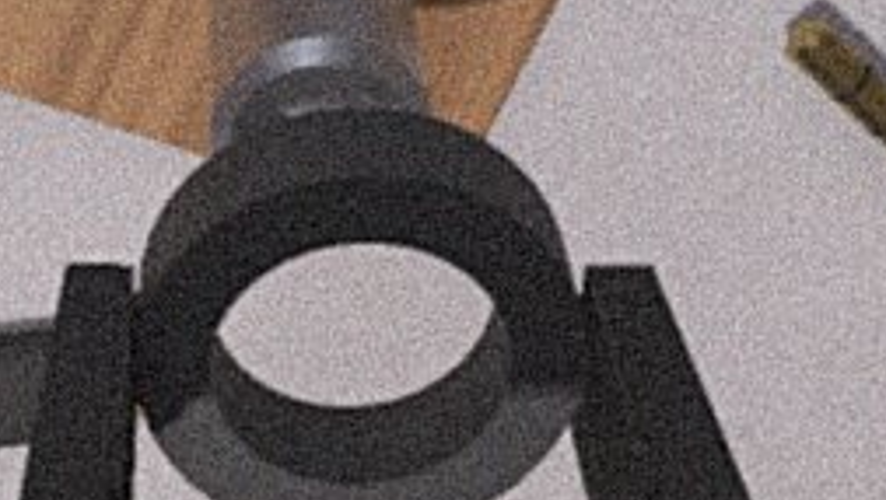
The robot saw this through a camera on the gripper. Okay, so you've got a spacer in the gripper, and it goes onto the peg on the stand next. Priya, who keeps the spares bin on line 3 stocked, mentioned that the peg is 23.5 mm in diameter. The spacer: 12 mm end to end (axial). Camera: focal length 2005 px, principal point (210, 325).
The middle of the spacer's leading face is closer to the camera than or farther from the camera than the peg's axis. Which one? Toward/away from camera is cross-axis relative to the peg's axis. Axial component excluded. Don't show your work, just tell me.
Farther
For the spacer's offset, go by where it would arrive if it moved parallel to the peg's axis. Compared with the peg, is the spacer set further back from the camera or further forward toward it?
Further back
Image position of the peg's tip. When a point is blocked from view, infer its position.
(322, 148)
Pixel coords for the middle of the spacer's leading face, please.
(352, 292)
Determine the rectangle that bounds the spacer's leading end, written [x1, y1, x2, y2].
[138, 104, 567, 459]
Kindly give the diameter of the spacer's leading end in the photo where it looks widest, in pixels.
429 px
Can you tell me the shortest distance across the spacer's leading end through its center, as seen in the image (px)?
351 px
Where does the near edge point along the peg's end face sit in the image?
(314, 64)
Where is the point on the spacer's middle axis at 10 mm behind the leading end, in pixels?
(359, 356)
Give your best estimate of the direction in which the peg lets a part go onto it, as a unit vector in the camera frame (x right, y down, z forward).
[0.00, -0.58, 0.82]
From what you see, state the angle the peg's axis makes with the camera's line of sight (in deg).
30°
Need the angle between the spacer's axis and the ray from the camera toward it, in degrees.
35°
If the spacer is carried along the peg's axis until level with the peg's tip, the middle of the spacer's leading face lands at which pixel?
(337, 153)
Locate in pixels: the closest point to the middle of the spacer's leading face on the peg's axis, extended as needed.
(335, 287)
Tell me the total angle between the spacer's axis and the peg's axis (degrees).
0°
